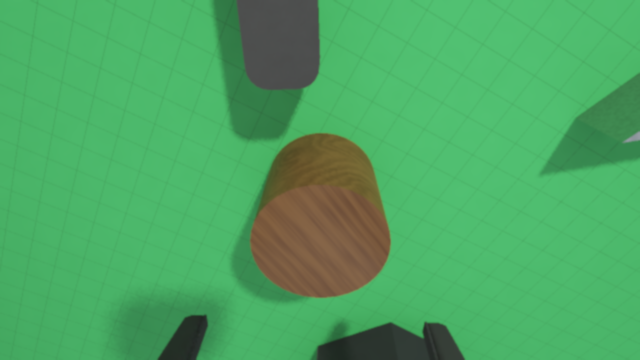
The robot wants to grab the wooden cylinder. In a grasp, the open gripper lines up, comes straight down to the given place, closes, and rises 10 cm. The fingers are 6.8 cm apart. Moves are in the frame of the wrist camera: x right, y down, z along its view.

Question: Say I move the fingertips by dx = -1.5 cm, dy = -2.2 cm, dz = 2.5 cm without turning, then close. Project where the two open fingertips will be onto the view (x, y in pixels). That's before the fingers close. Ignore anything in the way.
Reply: (187, 238) and (365, 243)

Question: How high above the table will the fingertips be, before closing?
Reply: 2.6 cm

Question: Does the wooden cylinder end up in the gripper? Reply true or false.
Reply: false

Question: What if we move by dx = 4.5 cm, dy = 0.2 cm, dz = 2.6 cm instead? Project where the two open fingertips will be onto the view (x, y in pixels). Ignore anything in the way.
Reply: (344, 298) and (520, 304)

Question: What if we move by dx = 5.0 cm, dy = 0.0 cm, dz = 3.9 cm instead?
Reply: (354, 284) and (516, 289)

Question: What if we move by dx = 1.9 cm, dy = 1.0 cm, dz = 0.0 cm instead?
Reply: (269, 352) and (484, 358)

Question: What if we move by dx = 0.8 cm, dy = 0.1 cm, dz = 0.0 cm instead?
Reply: (232, 324) and (447, 330)
